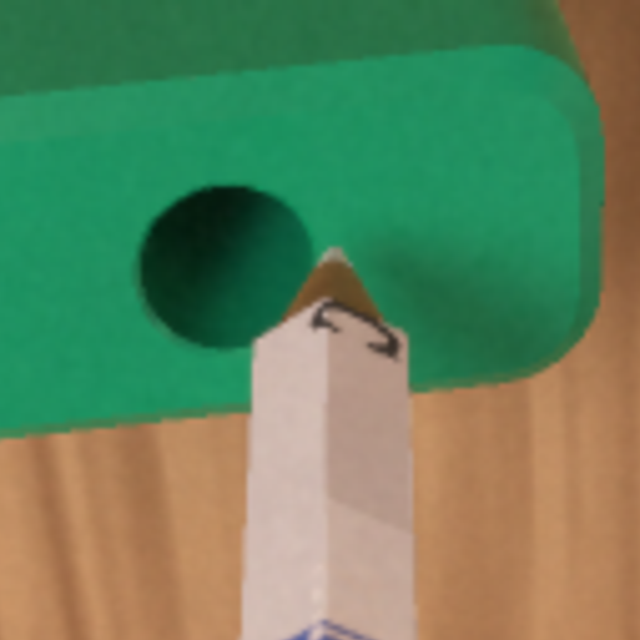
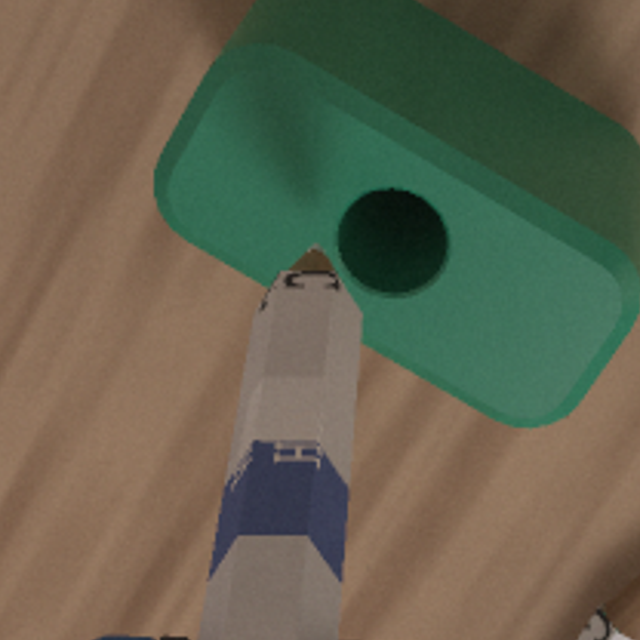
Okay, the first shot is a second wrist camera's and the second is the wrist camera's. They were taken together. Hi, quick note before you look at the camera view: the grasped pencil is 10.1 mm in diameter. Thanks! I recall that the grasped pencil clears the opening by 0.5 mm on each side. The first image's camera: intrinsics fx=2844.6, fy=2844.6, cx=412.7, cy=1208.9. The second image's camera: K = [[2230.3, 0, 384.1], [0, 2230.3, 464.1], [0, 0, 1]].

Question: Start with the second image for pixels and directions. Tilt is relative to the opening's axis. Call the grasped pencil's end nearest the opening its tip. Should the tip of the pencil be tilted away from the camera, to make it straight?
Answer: Yes
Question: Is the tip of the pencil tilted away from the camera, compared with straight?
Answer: No
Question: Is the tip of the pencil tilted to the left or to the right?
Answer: The tip is tilted to the left.
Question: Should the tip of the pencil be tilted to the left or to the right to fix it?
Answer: The tip should be tilted to the right.
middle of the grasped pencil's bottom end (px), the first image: (334, 254)
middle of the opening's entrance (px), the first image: (228, 272)
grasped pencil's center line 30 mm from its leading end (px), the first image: (332, 523)
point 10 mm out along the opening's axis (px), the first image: (243, 354)
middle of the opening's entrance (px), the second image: (391, 242)
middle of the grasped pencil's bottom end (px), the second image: (316, 248)
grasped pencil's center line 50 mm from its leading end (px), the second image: (283, 511)
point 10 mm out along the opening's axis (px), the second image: (379, 278)
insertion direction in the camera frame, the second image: [0.12, -0.43, 0.90]
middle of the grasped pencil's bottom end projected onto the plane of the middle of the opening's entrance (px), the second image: (322, 233)
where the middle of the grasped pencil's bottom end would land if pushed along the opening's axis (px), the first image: (326, 219)
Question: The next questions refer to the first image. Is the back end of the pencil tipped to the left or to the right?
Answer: left
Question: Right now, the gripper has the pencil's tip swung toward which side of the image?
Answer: Right
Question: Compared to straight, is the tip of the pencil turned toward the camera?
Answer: No
